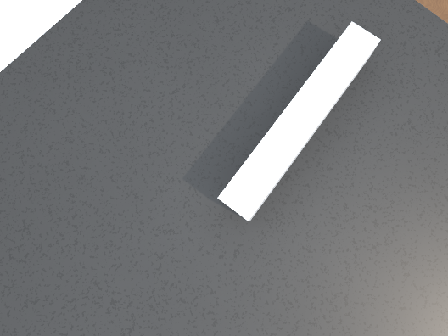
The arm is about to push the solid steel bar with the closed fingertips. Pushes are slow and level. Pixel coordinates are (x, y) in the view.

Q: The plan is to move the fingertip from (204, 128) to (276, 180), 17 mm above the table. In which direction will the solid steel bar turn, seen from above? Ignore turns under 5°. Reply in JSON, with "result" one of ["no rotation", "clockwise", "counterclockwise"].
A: {"result": "counterclockwise"}
